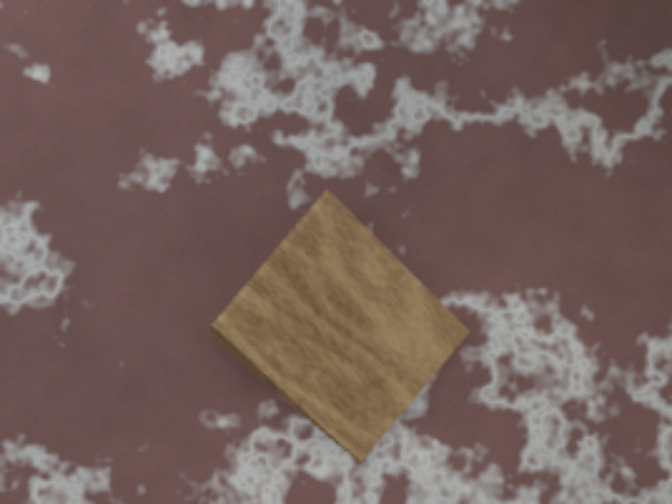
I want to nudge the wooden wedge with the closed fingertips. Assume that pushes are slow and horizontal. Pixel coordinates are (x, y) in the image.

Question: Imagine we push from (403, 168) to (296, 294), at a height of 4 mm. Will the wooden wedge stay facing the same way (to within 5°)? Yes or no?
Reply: No
